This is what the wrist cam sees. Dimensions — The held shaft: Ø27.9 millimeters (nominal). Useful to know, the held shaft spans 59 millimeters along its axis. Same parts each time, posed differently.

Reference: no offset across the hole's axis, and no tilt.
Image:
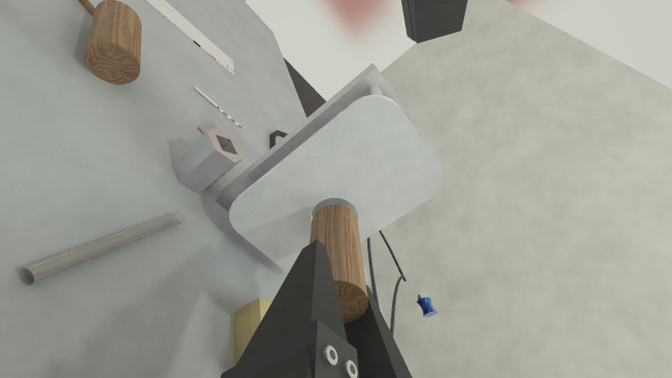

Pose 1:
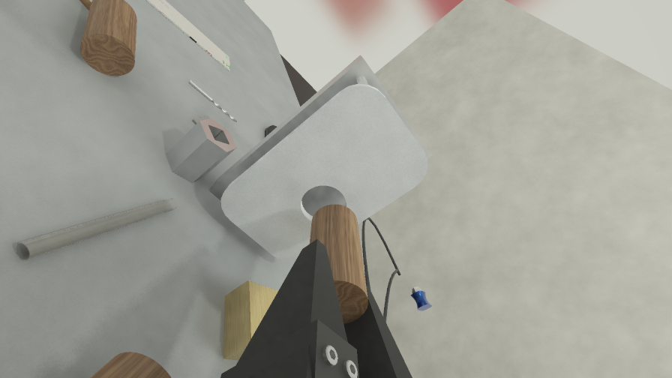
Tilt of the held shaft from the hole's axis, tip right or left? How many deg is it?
Left, 0.1°
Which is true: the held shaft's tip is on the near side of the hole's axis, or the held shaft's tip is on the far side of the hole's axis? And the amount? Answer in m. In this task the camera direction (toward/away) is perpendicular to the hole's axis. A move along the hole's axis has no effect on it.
Far side, 0.0037 m
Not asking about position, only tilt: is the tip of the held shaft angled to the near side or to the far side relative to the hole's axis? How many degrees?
Near side, 0.2°
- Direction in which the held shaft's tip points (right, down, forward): [-0.02, -0.49, 0.87]
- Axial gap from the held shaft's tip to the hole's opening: 0.0146 m

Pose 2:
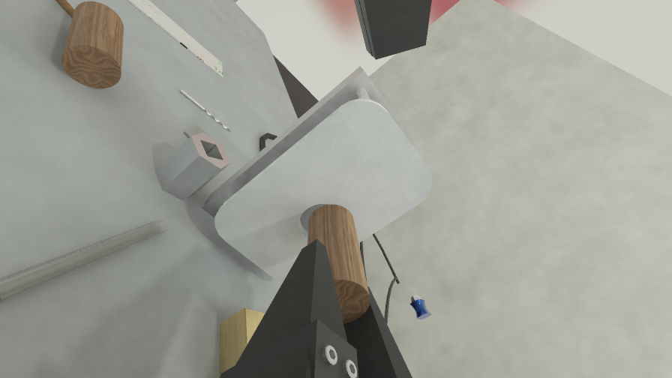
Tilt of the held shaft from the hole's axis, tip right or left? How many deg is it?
Left, 1.7°
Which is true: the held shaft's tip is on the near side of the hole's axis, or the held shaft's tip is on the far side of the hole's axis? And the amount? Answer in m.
Near side, 0.0012 m
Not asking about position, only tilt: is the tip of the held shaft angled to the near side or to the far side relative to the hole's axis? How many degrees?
Far side, 0.1°
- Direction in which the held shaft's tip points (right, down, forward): [-0.06, -0.48, 0.87]
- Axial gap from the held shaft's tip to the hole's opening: 0.0015 m

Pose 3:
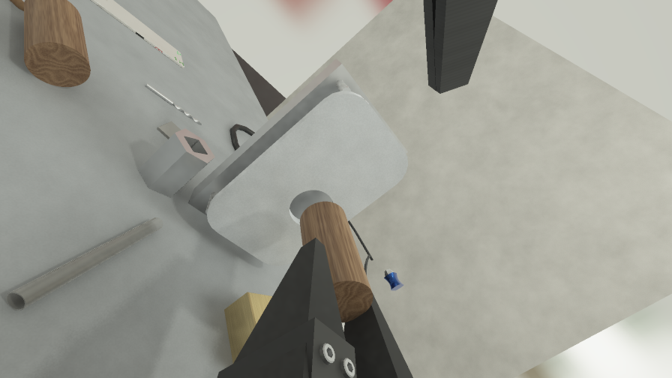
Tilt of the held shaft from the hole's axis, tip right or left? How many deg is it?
Right, 0.2°
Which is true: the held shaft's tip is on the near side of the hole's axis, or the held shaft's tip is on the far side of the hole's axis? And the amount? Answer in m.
Near side, 0.0036 m
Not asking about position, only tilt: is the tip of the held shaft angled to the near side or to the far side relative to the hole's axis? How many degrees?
Near side, 0.1°
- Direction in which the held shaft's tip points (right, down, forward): [-0.18, -0.52, 0.84]
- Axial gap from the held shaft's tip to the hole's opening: 0.0192 m

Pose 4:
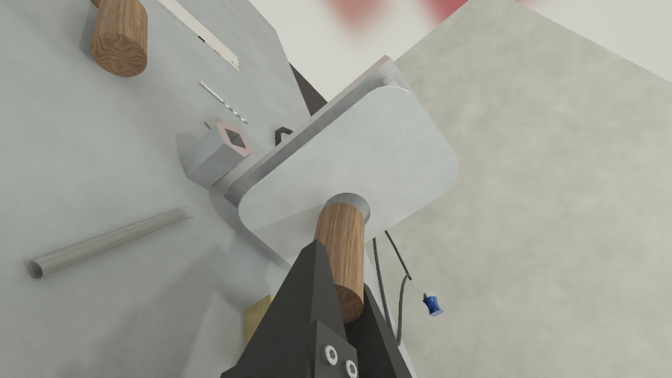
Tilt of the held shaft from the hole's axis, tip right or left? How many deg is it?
Right, 6.0°
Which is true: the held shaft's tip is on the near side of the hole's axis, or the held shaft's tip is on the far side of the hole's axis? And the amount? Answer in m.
Far side, 0.0030 m
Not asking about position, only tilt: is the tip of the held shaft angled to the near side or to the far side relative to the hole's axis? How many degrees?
Near side, 2.7°
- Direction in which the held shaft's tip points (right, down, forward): [0.09, -0.53, 0.84]
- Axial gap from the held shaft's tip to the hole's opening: 0.0040 m

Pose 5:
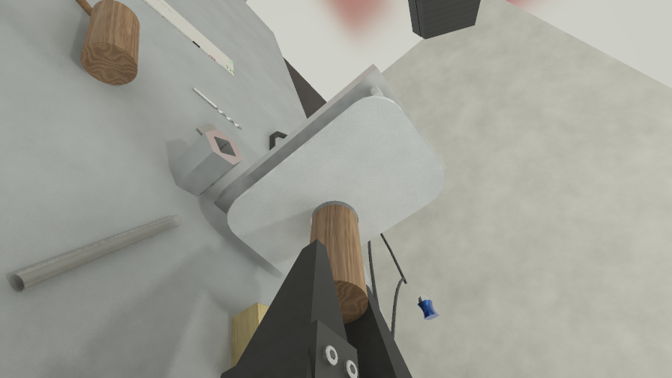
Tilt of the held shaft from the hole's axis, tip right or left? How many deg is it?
Left, 0.1°
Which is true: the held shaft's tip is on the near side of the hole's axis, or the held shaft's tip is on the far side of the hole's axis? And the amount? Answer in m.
Far side, 0.0002 m
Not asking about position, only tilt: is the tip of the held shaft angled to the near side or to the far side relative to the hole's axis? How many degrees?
Near side, 0.1°
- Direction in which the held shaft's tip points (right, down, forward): [-0.01, -0.48, 0.87]
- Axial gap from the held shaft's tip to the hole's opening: 0.0026 m

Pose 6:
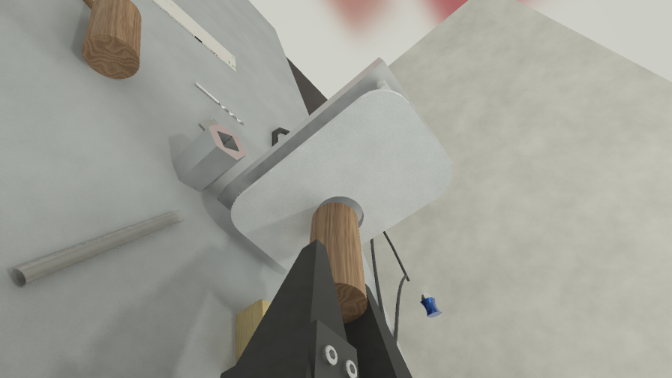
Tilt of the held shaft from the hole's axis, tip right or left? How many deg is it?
Right, 0.2°
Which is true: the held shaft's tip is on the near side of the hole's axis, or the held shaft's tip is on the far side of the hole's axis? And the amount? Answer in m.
Far side, 0.0020 m
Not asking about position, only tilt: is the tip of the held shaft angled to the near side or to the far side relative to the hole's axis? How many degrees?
Near side, 2.0°
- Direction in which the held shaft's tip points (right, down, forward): [-0.01, -0.52, 0.85]
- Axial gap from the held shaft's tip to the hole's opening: 0.0017 m

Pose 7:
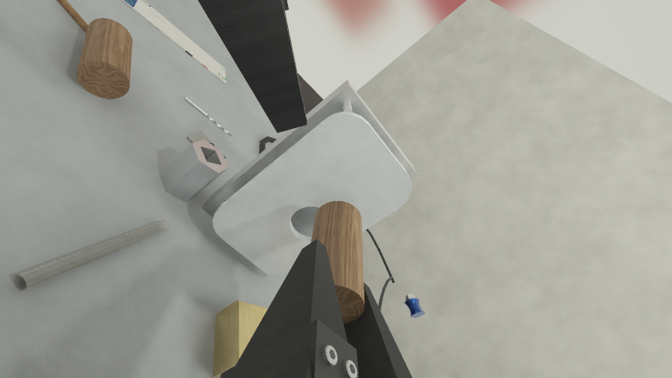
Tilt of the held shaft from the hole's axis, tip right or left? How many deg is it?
Right, 3.3°
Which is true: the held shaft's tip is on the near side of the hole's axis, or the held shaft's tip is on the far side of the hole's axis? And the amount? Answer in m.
Near side, 0.0149 m
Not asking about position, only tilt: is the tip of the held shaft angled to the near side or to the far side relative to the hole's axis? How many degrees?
Near side, 4.7°
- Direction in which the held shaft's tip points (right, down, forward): [0.05, -0.55, 0.83]
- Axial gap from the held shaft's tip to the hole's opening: 0.0141 m
